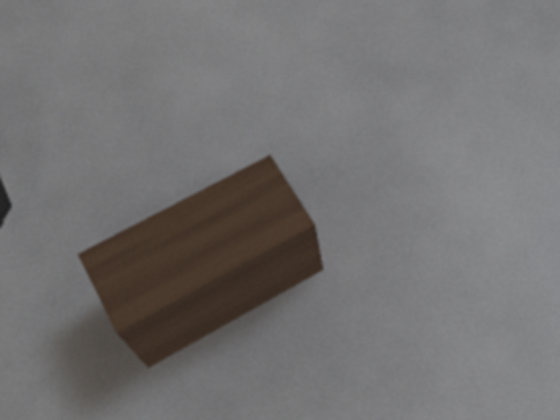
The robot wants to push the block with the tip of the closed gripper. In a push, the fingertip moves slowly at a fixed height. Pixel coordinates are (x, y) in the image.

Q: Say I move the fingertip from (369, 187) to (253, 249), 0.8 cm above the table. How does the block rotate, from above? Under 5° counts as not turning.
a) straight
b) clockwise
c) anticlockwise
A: a
